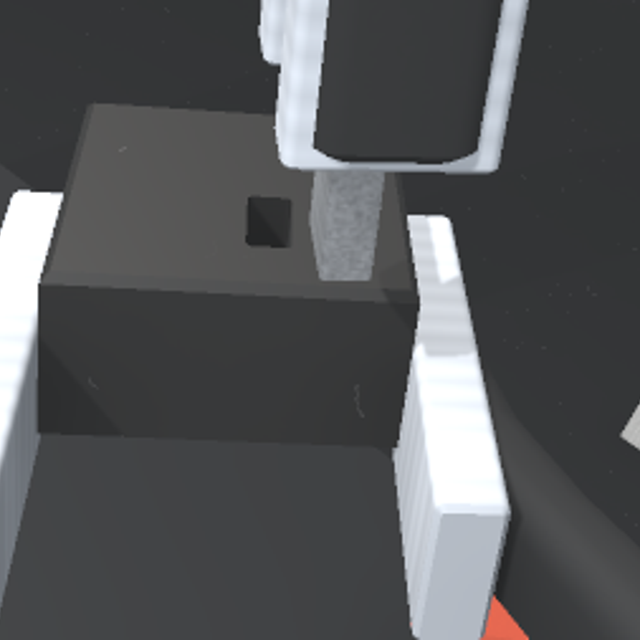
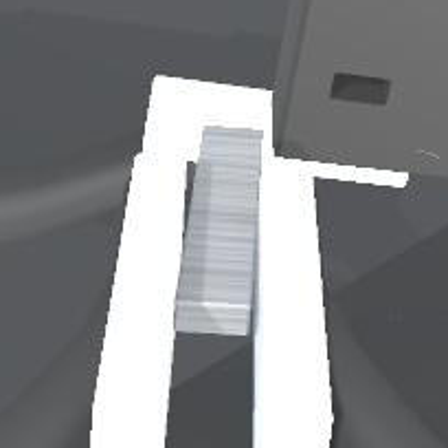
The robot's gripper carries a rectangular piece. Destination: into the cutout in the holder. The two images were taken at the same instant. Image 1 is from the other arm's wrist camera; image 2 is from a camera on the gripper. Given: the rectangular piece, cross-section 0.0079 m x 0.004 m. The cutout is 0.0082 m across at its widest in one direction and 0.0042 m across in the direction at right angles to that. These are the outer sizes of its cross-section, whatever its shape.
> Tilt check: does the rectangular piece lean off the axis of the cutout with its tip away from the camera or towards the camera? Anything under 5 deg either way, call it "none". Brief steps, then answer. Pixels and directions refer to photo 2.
Tip at [232, 138]
30 mm back along its center line: [215, 287]
If it were straight, that would be at [228, 290]
The difference has a component of 4.2 px towards the camera
At about 7.39 px/mm, that's 4.2 / 7.39 = 0.6 mm
Its back end leans asin(0.6 / 30) = 1° that way, so its tip points away from the camera
=> none
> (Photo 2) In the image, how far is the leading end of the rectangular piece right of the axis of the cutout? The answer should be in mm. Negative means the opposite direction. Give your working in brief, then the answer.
Tip at [232, 138], cutout at [360, 89]
Gap along the axis ≈ 9.0 mm
Pushed straight in, it lands at [233, 103]
Its miss has a component of 127.5 px left
Scale that way ≈ 7.21 px/mm
Offset = 127.5 / 7.21 = 17.7 mm
=> -17.7
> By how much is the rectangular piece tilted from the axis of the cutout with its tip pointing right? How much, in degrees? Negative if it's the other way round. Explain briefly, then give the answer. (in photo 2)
Tip at [232, 138]
30 mm back along its center line: [215, 287]
If it were straight, that would be at [228, 290]
The difference has a component of 12.3 px left
At about 9.36 px/mm, that's 12.3 / 9.36 = 1.3 mm
Its back end leans asin(1.3 / 30) = 2° that way, so its tip points right
=> 2
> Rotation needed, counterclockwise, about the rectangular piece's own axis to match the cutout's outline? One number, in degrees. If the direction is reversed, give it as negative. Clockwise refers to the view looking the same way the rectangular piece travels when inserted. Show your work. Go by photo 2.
Across its tip, its midline runs from [202, 136] to [262, 141]
Matched to the cutout, that would run from [202, 134] to [262, 143]
So it's rolled about 5° counterclockwise
=> -5
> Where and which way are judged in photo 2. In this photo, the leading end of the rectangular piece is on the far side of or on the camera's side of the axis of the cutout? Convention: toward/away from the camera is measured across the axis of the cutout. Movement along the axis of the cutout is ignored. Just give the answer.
far side
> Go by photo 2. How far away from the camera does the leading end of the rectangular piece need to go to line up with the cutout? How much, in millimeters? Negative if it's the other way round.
-0.8
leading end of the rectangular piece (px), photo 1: [338, 251]
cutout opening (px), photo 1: [269, 221]
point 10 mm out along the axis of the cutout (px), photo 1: [278, 127]
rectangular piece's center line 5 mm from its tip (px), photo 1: [345, 199]
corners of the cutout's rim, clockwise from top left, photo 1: [247, 195], [292, 198], [292, 248], [245, 245]
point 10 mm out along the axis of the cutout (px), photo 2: [367, 127]
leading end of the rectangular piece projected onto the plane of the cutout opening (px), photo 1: [327, 343]
